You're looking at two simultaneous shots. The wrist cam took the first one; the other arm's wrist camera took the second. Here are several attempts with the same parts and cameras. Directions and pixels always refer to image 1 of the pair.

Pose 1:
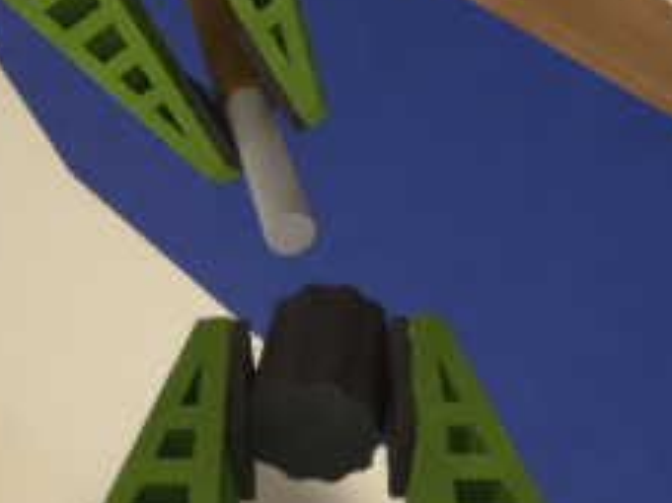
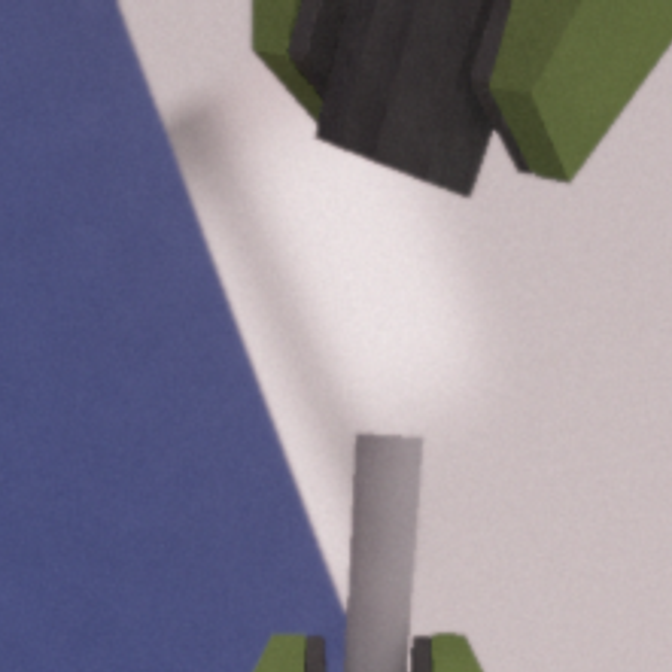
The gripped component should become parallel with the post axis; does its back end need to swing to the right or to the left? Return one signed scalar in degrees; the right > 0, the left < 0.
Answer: +18
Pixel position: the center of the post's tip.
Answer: [290, 234]
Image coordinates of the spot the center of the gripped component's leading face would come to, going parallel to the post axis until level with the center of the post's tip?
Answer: [291, 221]

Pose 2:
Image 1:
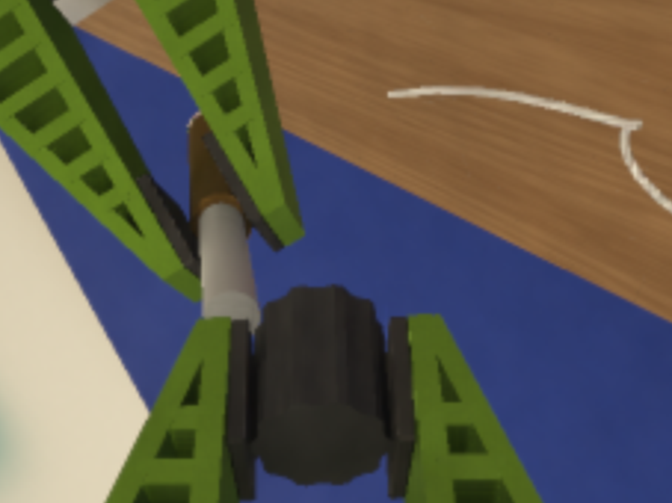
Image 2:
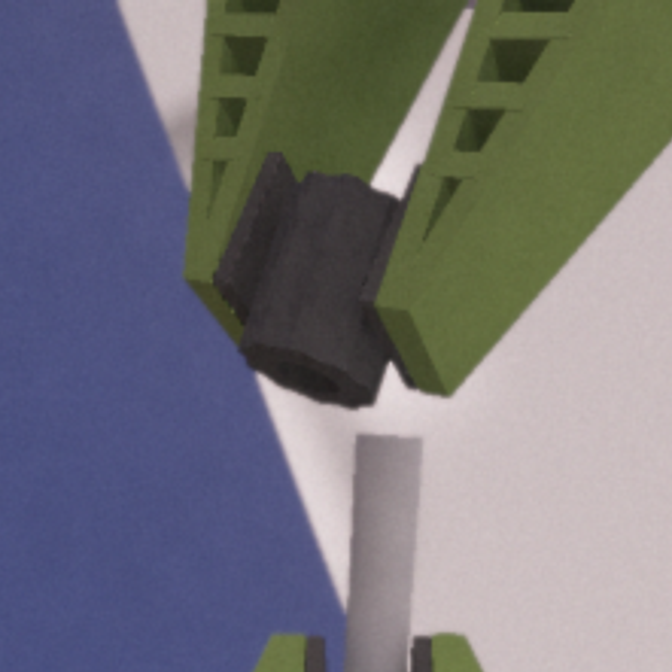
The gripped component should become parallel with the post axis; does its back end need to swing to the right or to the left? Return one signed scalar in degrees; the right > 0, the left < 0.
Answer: +10
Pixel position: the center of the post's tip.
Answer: [232, 317]
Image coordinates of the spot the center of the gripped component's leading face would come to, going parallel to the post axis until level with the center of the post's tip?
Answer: [314, 312]

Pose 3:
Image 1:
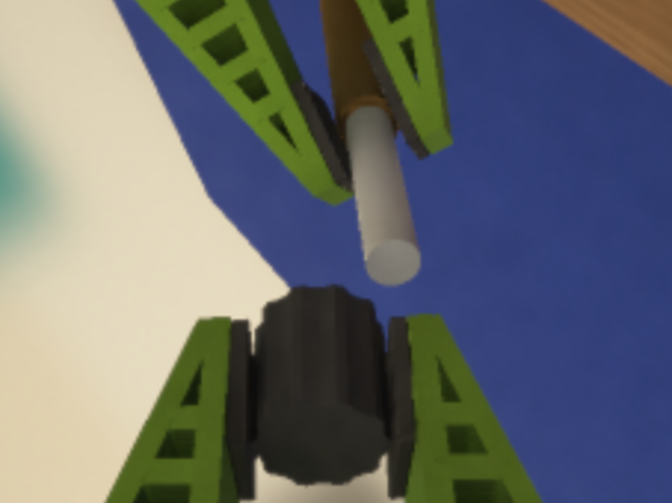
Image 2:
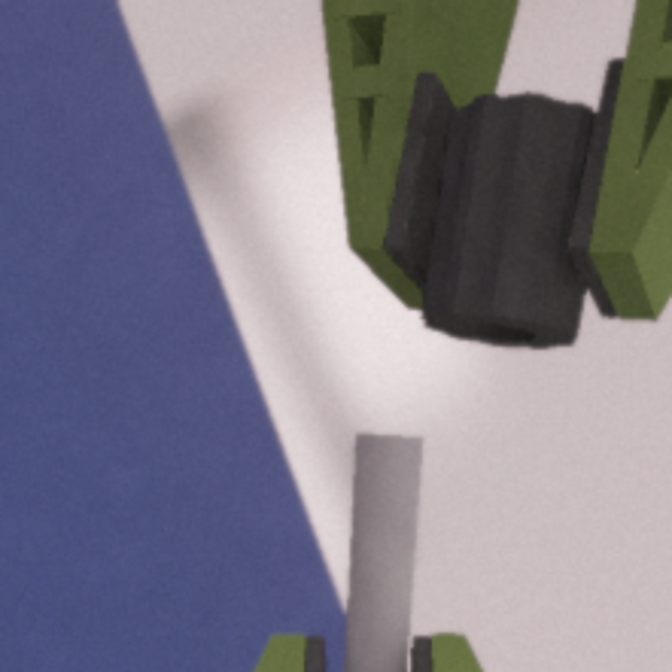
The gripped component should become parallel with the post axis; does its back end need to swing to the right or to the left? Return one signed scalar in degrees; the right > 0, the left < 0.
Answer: +3
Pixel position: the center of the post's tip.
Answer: [393, 263]
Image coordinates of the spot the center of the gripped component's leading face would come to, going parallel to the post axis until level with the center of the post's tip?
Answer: [315, 280]

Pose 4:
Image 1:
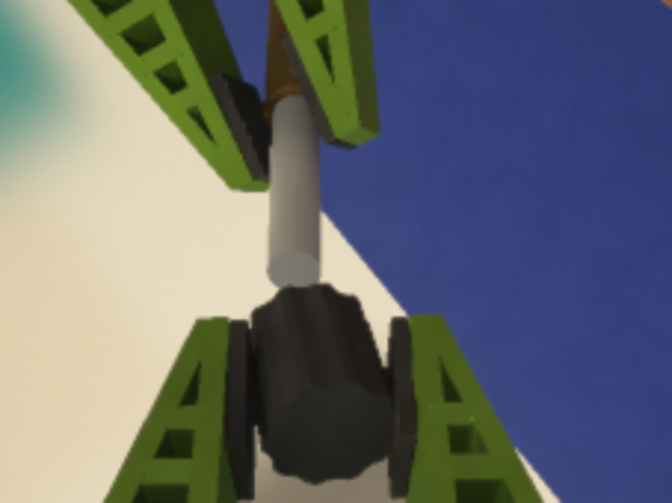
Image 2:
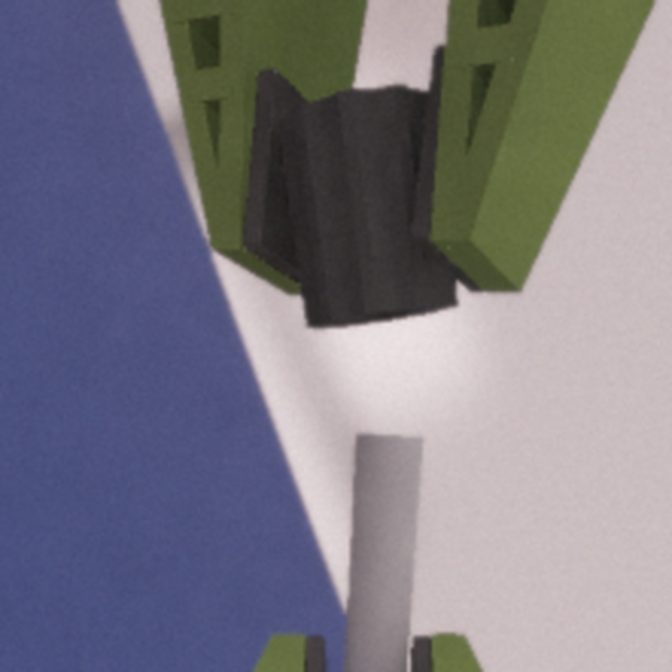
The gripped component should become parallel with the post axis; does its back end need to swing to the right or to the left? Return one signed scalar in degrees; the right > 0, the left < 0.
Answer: -9
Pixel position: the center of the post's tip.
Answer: [294, 271]
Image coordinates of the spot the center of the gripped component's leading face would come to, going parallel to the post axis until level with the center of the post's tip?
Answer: [306, 271]

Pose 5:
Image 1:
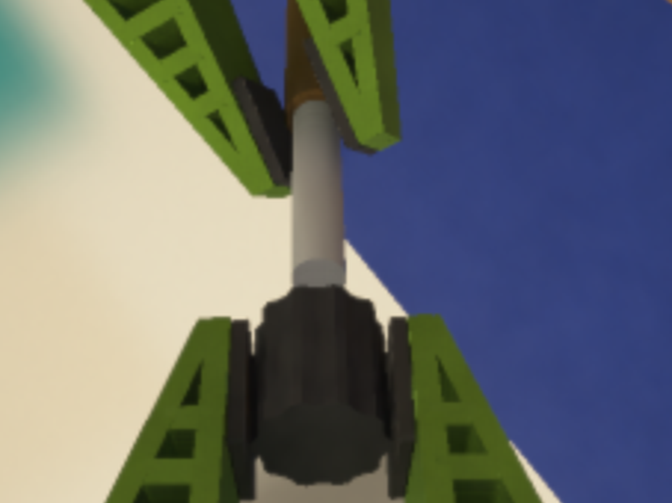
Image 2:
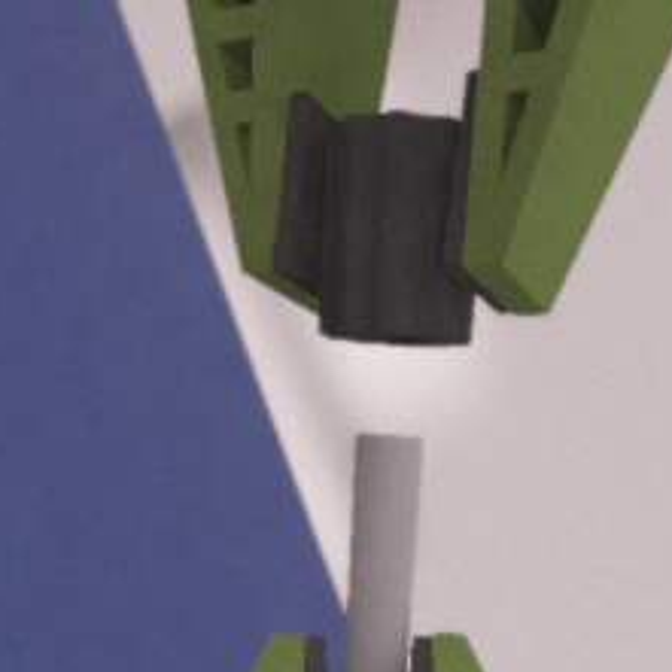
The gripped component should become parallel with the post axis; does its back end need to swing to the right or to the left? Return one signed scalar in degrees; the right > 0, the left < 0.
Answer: 0
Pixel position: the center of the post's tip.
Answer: [318, 279]
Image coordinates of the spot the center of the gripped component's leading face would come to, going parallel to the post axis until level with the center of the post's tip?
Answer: [318, 279]
